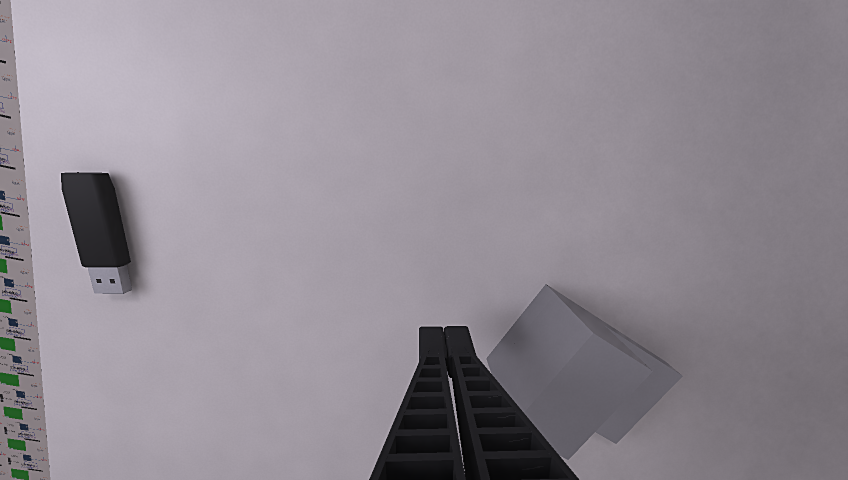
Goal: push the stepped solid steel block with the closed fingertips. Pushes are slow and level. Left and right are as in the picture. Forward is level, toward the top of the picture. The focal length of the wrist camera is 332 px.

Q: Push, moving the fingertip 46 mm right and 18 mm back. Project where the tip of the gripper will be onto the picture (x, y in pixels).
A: [559, 374]

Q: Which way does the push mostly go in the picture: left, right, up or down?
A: right

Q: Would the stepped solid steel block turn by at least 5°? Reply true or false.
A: false

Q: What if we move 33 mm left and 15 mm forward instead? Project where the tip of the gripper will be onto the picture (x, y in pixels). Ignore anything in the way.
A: [353, 300]
